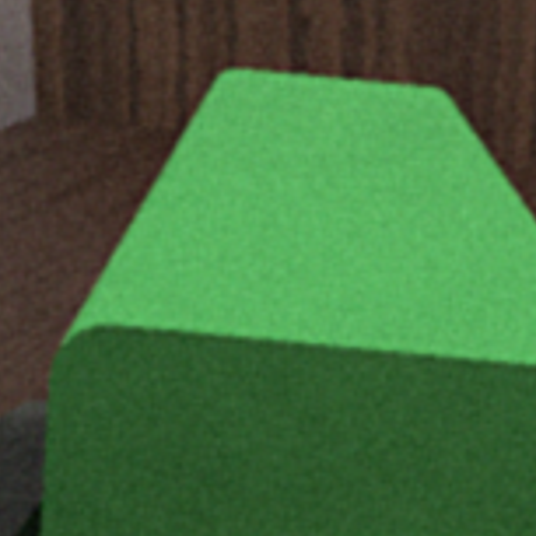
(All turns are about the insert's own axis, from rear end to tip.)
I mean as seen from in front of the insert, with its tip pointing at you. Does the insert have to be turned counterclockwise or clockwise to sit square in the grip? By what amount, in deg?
Clockwise, 7°
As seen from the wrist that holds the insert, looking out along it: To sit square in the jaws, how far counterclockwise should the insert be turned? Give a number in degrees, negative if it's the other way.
7
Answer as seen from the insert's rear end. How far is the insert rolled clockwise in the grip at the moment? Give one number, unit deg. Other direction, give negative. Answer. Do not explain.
7
